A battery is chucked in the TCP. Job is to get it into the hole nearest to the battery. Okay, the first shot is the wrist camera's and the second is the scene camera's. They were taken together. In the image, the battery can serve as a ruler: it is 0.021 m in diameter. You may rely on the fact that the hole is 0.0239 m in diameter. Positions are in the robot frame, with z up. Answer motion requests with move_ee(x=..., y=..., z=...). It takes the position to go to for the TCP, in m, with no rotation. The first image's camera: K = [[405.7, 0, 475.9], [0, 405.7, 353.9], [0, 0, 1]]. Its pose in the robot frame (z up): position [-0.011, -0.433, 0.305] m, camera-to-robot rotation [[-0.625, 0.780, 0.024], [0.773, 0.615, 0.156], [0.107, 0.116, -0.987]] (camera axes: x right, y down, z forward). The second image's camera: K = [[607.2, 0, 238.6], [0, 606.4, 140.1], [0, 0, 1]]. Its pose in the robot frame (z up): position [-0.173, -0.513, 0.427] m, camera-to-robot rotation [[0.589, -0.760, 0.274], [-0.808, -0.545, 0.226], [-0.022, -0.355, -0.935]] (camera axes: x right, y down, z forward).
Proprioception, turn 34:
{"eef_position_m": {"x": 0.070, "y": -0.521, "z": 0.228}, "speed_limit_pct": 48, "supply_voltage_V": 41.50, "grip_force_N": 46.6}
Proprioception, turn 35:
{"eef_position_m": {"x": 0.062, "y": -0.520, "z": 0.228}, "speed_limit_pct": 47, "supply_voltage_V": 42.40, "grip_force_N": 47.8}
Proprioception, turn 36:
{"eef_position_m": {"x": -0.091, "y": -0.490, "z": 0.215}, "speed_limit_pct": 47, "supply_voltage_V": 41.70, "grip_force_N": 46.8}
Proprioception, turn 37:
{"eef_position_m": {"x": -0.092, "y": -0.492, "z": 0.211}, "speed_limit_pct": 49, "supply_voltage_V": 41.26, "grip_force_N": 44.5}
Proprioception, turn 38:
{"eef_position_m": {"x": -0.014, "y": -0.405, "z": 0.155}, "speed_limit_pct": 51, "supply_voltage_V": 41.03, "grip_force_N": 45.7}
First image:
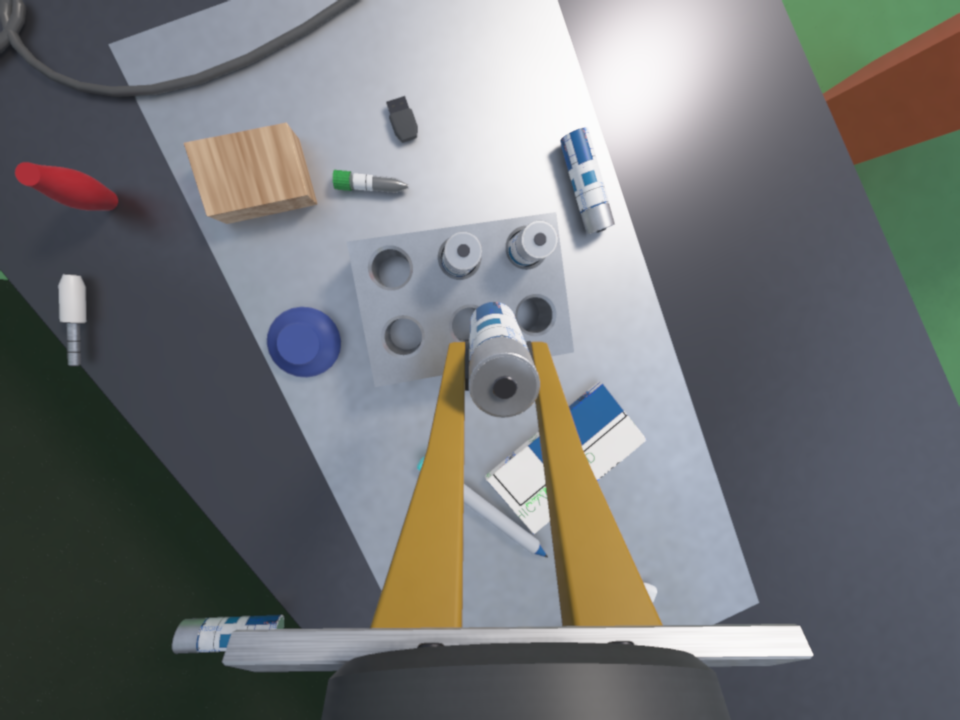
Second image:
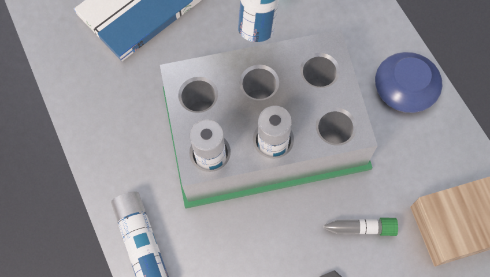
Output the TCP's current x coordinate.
-0.014
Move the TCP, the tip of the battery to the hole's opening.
move_ee(x=-0.009, y=-0.404, z=0.076)
